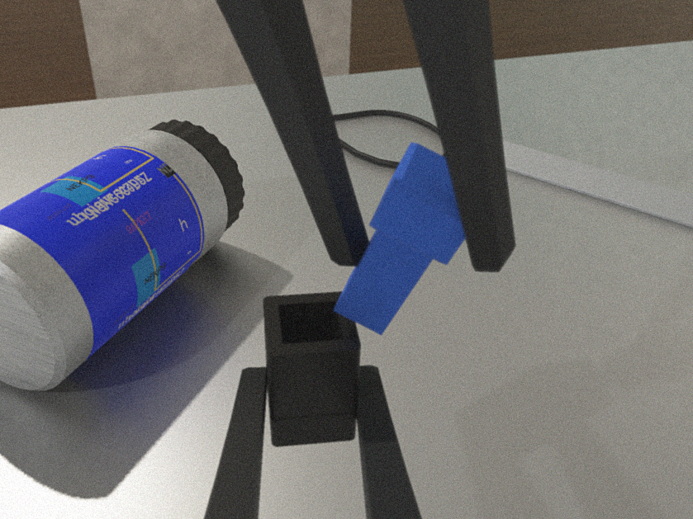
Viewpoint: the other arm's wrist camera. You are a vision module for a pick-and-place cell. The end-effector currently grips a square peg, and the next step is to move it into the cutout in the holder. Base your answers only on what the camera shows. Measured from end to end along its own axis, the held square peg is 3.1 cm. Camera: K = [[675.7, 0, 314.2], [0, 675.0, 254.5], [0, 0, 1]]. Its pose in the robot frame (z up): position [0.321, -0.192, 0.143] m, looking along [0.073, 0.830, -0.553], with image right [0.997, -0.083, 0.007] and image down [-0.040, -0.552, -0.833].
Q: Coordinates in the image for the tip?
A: (364, 306)
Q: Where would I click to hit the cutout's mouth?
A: (309, 321)
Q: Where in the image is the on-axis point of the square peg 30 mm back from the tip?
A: (440, 182)
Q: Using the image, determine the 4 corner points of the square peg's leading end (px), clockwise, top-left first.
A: (348, 278), (393, 301), (380, 336), (333, 311)
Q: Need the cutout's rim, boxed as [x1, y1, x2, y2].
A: [278, 300, 343, 344]
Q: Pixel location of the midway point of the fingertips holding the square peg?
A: (419, 261)
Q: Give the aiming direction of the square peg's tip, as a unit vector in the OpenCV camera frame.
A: [-0.32, 0.66, 0.68]
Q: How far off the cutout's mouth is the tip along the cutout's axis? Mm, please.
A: 2 mm
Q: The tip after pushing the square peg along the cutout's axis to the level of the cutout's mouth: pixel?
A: (363, 314)
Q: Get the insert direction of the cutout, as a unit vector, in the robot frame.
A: [0.00, 0.03, -1.00]
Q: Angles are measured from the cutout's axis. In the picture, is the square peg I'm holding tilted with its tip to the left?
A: Yes
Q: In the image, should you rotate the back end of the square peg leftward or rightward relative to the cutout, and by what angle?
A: Leftward, 19°
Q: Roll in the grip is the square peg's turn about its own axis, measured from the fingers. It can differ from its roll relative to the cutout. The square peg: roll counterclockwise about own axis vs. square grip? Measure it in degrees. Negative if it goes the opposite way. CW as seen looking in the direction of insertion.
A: +17
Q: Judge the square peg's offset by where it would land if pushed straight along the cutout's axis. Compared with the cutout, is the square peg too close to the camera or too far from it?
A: Too far
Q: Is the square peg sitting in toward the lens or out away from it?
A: out
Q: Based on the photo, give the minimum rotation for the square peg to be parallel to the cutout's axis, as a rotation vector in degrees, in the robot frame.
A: [-12, -18, -1]
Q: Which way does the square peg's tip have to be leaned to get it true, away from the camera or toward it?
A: Toward
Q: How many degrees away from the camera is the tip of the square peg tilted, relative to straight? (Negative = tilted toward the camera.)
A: 10°
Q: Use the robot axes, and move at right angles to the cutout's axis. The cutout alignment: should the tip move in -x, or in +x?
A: -x
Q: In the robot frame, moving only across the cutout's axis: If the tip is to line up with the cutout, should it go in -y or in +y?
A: -y
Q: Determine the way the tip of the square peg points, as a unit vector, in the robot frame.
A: [-0.30, 0.22, -0.93]
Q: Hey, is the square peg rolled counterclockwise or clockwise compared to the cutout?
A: clockwise
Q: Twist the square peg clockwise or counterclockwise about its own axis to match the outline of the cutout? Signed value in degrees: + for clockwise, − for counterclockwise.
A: -25
